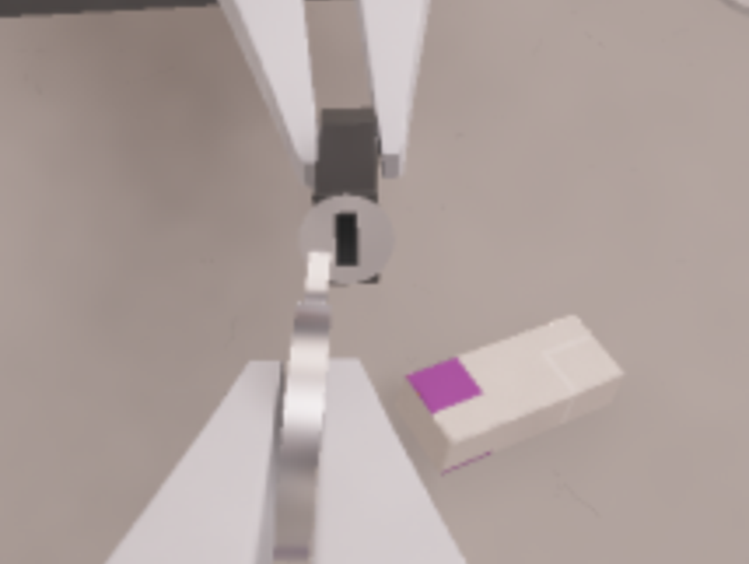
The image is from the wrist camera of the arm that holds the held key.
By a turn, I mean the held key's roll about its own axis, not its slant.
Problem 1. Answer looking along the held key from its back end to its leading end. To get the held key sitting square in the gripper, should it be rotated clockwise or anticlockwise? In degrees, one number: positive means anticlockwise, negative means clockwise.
6
